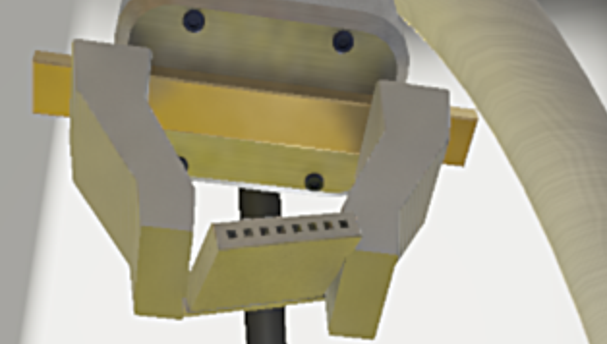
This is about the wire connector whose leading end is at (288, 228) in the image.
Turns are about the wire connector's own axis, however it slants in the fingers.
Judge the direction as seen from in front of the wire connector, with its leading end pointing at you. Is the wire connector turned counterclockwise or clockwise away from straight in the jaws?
counterclockwise
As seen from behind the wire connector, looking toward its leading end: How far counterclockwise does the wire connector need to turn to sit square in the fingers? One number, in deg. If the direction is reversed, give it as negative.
18
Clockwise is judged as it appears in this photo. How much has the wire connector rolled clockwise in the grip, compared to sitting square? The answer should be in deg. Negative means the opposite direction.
-18
